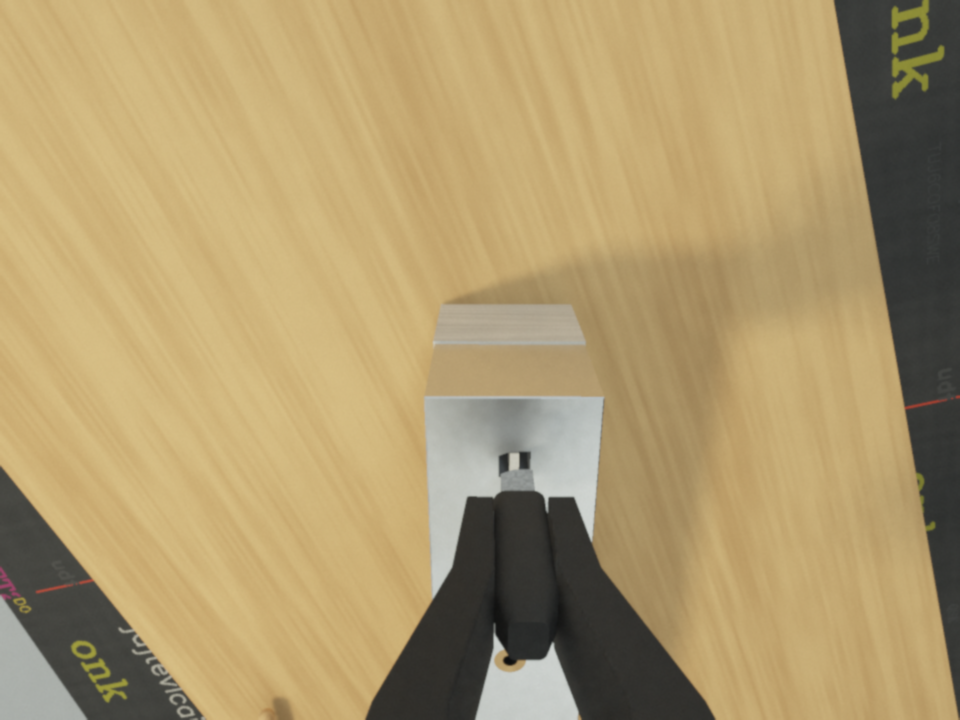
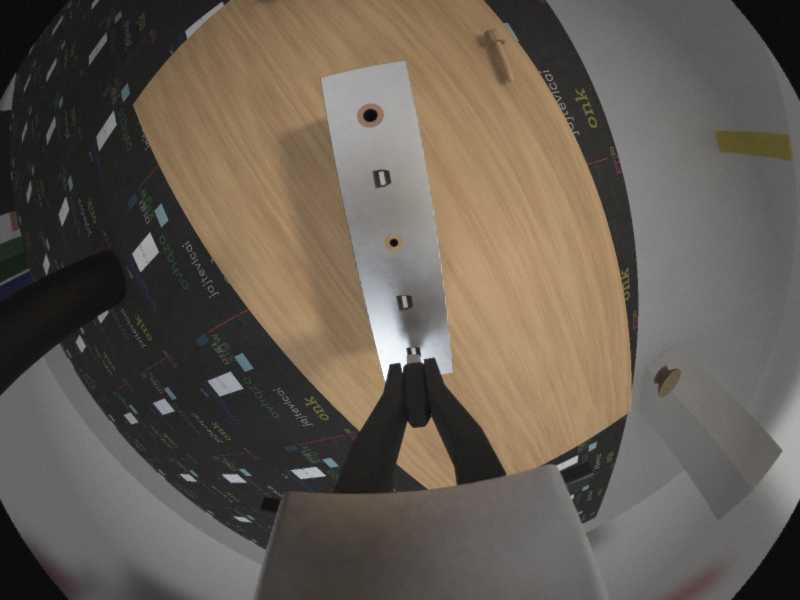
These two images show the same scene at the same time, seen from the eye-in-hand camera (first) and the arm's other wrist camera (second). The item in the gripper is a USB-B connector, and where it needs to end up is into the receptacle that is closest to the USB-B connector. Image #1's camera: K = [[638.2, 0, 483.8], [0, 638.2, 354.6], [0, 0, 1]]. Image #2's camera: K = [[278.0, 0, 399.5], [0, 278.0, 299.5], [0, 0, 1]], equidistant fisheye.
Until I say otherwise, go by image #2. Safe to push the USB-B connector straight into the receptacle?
Yes. It's lined up and straight, so push it straight in.
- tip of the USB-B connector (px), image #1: (516, 483)
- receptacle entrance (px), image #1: (514, 466)
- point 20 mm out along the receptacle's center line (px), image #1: (518, 517)
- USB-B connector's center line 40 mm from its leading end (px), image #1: (526, 616)
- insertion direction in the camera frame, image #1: [0.00, -0.38, 0.92]
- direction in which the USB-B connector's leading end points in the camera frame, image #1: [0.00, -0.39, 0.92]
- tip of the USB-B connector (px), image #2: (414, 360)
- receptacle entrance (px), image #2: (413, 353)
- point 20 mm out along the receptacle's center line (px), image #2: (415, 374)
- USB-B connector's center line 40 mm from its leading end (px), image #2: (417, 411)
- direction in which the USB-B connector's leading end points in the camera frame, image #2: [0.00, -0.37, 0.93]
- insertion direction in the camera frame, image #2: [0.00, -0.38, 0.93]
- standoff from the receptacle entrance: 7.1 mm
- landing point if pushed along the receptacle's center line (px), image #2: (413, 352)
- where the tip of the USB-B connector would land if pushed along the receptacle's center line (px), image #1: (515, 467)
